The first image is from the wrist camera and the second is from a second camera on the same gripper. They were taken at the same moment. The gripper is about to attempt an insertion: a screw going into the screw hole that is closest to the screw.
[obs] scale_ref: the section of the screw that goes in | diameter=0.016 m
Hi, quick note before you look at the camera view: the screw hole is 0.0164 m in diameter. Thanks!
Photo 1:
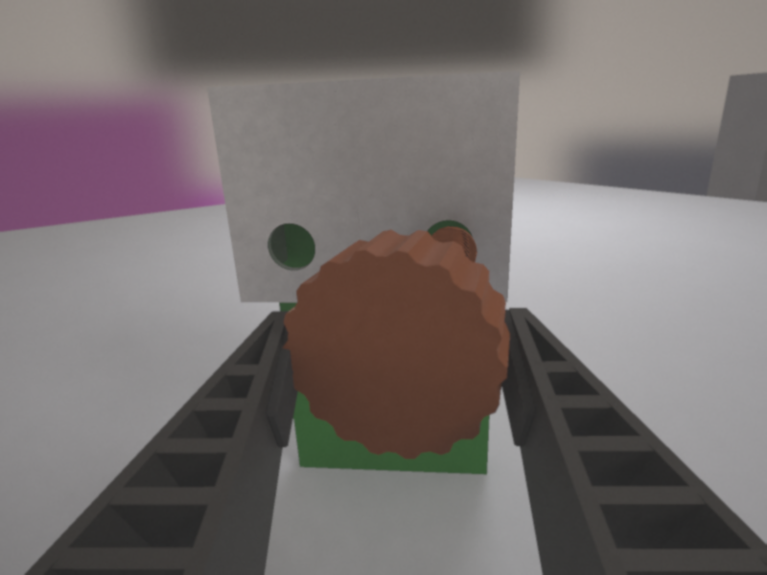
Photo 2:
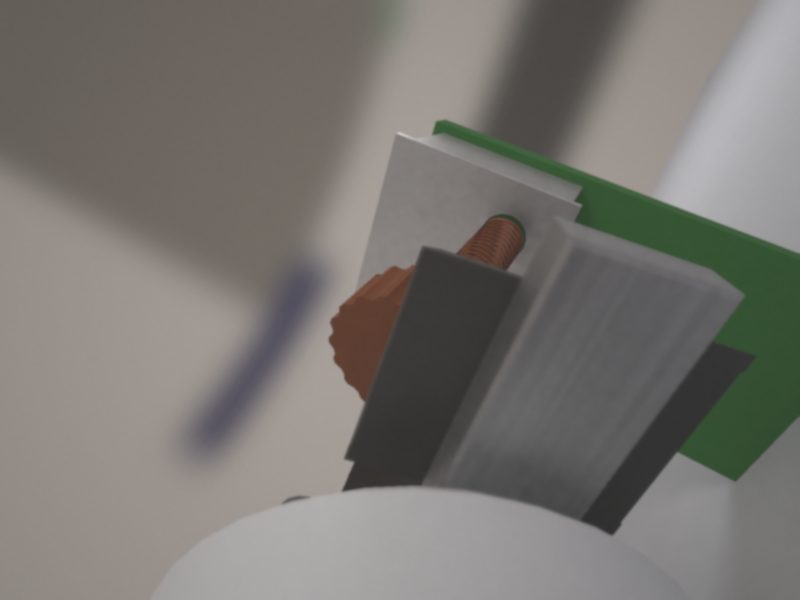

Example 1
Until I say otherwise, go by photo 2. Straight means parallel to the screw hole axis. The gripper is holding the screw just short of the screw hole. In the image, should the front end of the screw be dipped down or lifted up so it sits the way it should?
down

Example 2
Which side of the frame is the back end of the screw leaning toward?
Left

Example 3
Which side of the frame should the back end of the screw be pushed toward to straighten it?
Right

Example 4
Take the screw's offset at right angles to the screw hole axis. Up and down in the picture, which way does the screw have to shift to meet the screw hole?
Down

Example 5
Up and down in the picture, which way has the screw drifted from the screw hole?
Up

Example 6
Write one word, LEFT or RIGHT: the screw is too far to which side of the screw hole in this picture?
RIGHT

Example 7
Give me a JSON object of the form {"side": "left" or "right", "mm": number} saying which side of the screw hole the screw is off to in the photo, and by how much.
{"side": "right", "mm": 0.8}

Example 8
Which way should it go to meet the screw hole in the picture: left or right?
Left
